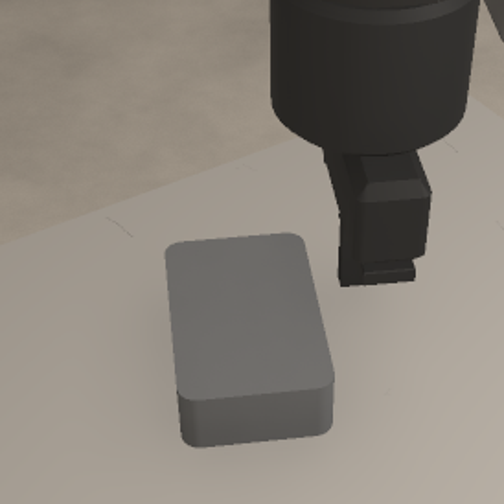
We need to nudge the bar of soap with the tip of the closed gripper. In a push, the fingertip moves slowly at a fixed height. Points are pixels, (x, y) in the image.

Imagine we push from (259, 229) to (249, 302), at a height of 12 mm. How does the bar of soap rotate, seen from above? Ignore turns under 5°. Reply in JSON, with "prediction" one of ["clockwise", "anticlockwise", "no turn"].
{"prediction": "no turn"}
